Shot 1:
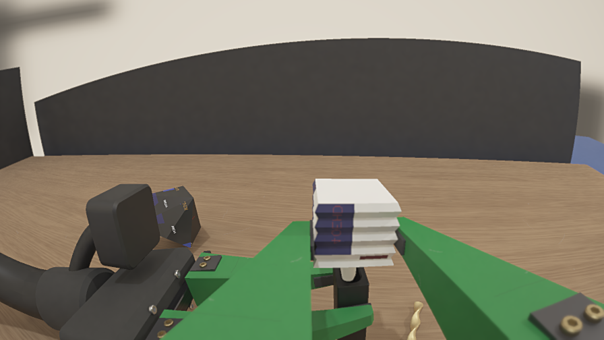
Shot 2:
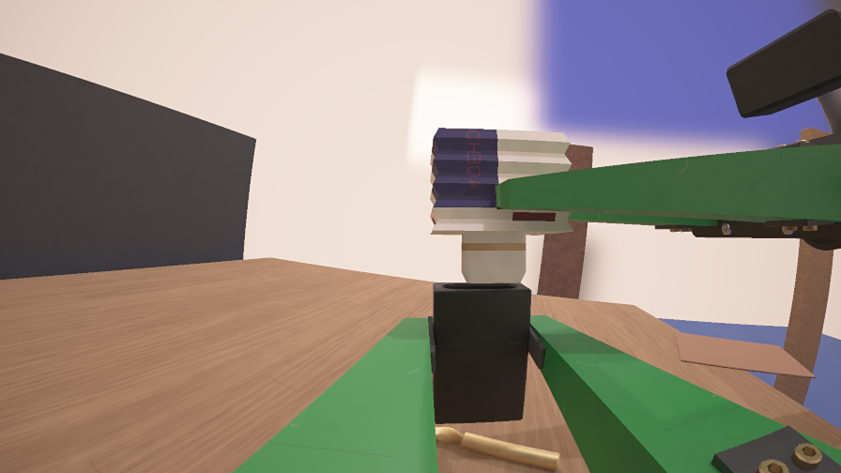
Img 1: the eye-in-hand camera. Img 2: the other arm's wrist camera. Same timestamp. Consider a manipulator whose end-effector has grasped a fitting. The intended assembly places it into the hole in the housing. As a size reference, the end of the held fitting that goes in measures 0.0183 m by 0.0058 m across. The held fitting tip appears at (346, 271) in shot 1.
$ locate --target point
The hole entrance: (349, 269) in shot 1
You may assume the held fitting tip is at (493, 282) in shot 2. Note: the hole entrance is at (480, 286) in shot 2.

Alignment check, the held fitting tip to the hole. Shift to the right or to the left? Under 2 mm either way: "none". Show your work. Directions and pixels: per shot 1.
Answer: Tip at (346, 271), hole at (349, 269)
Gap along the axis ≈ 1.3 mm
Pushed straight in, it lands at (346, 273)
Its miss has a component of 3.1 px to the left
Scale that way ≈ 2.16 px/mm
Offset = 3.1 / 2.16 = 1.4 mm
=> none

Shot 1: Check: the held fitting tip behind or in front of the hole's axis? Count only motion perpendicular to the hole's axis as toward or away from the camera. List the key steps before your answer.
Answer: Shot 1: tip at (346, 271), hole at (349, 269)
Shot 2: tip at (493, 282), hole at (480, 286)
Let g be the gap along the axis, d the offset away from shot 1's camera, and s the offset to the right in shot 1
s ≈ -1.4 mm
In shot 1 it looks -0.9 mm out along the axis: 0.83 g + 0.55 d = -0.9
In shot 2 it looks 3.7 mm across the axis (right is positive): -1.0 d - 0.03 s = 3.7
Solving: g = 1.3 mm, d = -3.7 mm
=> In front

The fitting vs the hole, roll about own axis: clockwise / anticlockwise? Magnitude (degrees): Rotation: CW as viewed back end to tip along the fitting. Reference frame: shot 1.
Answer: 0°

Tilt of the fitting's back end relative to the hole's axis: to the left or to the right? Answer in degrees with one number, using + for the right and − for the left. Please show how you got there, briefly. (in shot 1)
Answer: Tip at (346, 271)
30 mm back along its center line: (350, 210)
If it were straight, that would be at (345, 210)
The difference has a component of 5.4 px to the right
At about 2.41 px/mm, that's 5.4 / 2.41 = 2.2 mm
Its back end leans asin(2.2 / 30) = 4° that way, so its tip points to the left
=> +4
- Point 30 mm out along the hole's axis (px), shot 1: (348, 210)
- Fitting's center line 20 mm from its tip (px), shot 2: (494, 210)
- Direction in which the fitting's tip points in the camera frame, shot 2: [0.00, 1.00, -0.03]
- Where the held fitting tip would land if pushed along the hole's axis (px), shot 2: (493, 287)
